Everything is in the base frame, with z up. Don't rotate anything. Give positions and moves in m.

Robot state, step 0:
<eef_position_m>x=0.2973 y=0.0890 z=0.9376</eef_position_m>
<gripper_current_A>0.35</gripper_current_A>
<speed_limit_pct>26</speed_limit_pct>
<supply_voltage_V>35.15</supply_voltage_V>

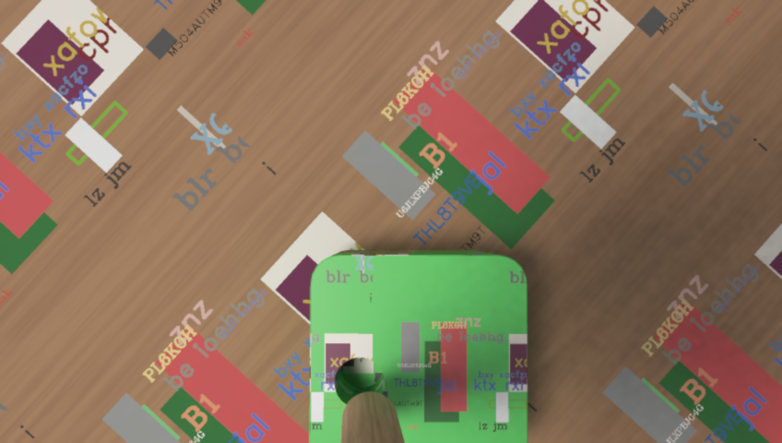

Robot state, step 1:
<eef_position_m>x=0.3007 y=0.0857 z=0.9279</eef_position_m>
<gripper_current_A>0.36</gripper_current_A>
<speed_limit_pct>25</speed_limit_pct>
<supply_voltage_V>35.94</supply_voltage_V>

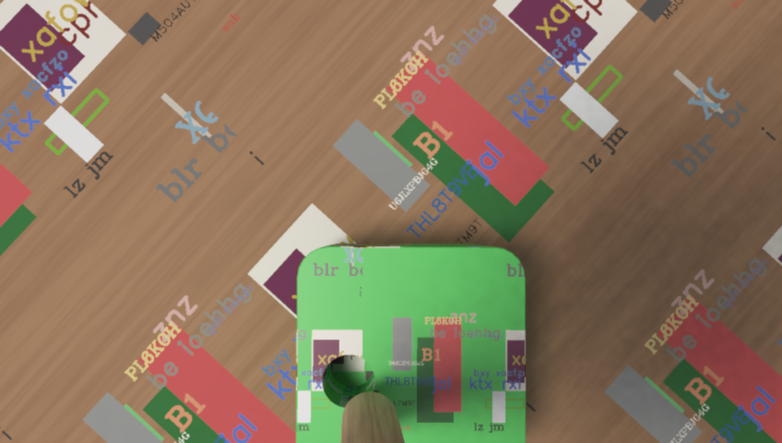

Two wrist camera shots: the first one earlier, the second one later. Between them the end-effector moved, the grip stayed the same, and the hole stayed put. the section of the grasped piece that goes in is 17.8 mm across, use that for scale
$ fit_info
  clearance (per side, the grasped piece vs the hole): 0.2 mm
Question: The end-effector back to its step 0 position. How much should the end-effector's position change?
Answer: x=-0.0034 y=0.0033 z=0.0097
